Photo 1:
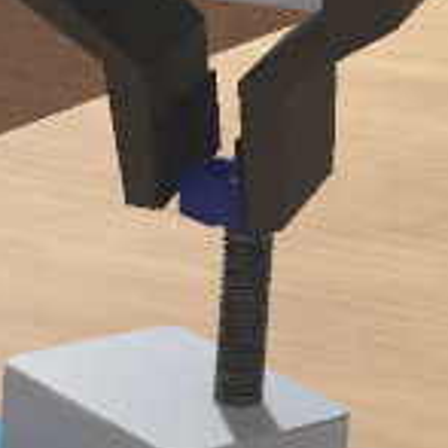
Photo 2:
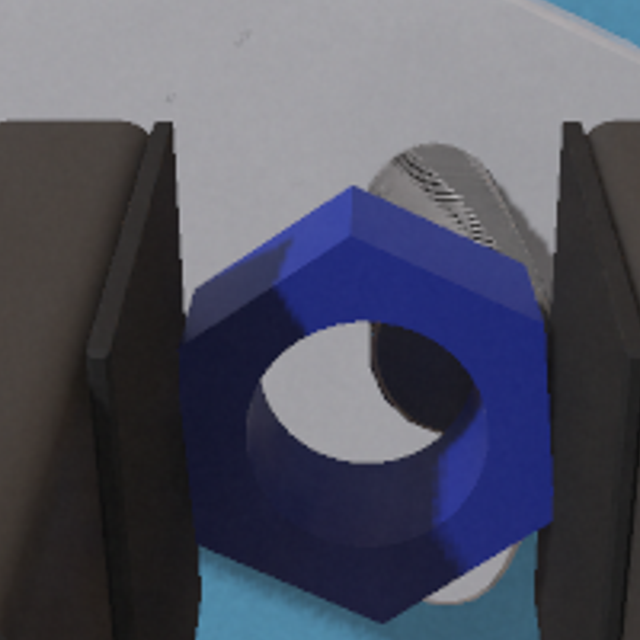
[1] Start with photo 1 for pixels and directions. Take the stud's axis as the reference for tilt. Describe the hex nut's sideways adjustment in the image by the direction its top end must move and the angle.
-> Right, 2°
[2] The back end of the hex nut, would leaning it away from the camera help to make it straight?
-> Yes
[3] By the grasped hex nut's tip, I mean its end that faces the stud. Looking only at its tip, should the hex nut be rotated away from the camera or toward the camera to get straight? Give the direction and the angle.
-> Toward the camera, 3°
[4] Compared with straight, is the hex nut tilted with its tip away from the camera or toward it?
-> It's tilted with its tip away from the camera.
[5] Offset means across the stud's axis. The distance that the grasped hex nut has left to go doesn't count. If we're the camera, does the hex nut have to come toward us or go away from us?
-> toward us
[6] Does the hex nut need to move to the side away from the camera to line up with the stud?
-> No
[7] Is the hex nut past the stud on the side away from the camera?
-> Yes
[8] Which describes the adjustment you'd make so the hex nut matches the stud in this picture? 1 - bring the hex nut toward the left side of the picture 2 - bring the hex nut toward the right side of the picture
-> 2
